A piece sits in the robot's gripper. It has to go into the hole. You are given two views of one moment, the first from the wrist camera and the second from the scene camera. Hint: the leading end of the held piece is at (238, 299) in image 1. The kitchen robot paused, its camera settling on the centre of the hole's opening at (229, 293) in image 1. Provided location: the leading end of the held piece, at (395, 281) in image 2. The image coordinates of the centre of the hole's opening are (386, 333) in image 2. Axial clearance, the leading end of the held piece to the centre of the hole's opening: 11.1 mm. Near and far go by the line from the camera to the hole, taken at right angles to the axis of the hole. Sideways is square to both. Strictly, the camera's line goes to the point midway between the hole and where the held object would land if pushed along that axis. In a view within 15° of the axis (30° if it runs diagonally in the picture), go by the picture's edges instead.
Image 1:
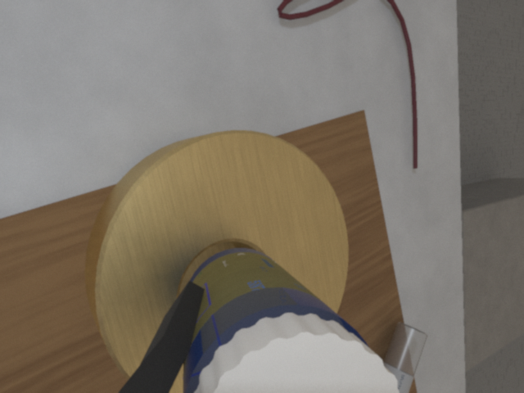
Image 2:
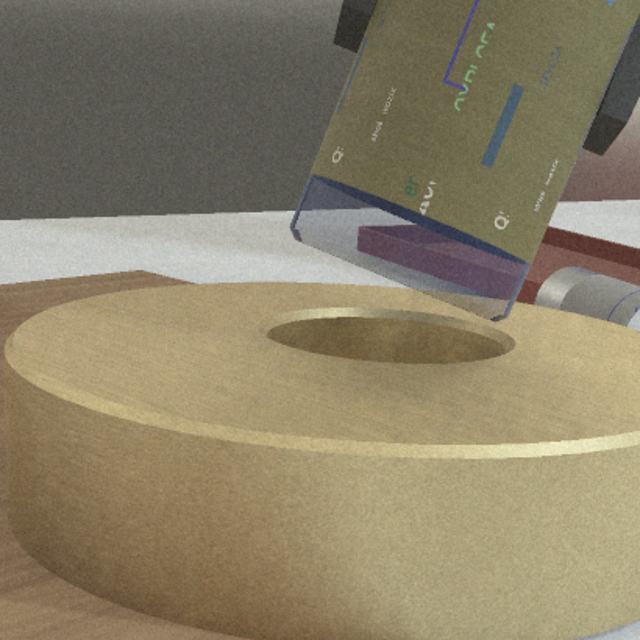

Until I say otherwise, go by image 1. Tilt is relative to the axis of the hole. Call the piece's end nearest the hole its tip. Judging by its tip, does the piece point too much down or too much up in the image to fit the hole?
up
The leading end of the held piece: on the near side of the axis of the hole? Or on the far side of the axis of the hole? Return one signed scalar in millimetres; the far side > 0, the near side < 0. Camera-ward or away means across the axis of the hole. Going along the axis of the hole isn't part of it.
-1.0
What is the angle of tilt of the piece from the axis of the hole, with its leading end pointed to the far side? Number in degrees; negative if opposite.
18
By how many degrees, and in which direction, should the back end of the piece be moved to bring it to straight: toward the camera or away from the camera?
18°, away from the camera
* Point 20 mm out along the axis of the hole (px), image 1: (249, 304)
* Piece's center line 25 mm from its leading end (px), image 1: (246, 317)
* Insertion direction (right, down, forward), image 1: [-0.53, -0.05, 0.85]
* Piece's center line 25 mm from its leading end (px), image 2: (442, 167)
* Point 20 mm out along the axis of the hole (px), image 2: (393, 238)
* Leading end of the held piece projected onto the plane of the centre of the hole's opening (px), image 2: (391, 333)
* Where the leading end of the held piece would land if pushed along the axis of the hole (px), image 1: (227, 293)
